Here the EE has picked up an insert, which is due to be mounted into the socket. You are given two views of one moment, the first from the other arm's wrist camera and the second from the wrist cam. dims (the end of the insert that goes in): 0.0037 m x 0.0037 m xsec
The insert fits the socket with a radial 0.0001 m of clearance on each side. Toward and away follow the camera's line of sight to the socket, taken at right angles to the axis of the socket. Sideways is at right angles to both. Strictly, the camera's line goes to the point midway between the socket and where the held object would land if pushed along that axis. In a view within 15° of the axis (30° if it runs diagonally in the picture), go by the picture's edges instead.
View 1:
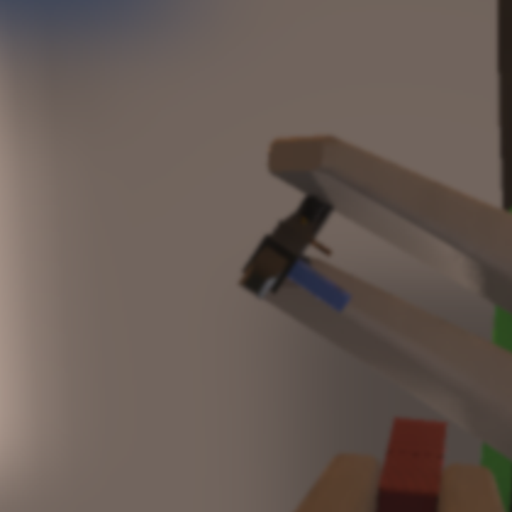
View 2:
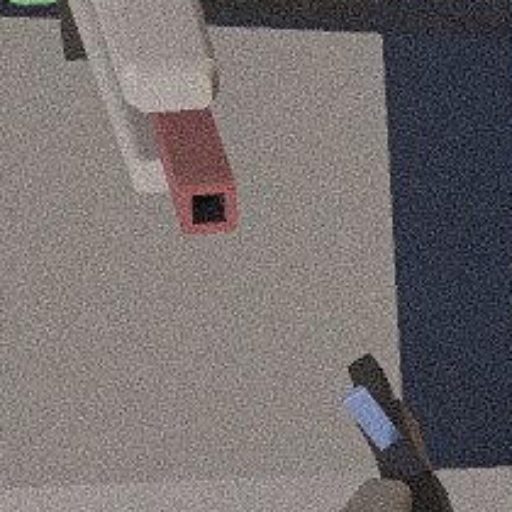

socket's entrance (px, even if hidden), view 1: [418, 444]
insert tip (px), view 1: [254, 283]
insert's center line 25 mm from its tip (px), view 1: [283, 248]
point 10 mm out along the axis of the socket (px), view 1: [422, 421]
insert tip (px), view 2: [362, 363]
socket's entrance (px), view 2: [208, 208]
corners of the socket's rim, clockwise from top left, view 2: [190, 195], [224, 192], [226, 221], [192, 225]
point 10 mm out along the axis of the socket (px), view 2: [223, 254]
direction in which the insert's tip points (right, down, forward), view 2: [-0.30, -0.65, 0.70]
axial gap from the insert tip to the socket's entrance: 4 mm
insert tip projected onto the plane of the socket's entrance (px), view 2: [354, 343]
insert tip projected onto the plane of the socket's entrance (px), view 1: [249, 290]

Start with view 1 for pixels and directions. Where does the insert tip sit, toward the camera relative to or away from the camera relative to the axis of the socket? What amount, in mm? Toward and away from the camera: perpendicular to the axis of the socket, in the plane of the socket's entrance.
10 mm toward

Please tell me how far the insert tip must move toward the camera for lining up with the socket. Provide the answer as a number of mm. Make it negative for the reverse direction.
-10

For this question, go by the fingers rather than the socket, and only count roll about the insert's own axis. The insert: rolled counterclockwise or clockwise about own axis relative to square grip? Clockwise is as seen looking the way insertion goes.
counterclockwise

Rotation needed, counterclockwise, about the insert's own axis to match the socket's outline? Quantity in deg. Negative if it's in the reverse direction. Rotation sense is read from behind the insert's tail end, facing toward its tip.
-30

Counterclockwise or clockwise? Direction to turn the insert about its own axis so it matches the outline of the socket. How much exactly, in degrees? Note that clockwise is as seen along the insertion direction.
30° clockwise
